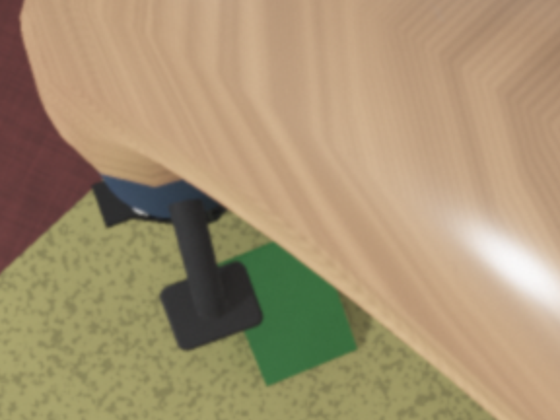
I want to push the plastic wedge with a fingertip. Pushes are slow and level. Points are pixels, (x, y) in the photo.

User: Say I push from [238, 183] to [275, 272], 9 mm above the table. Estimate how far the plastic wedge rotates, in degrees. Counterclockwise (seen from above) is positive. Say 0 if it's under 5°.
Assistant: 0
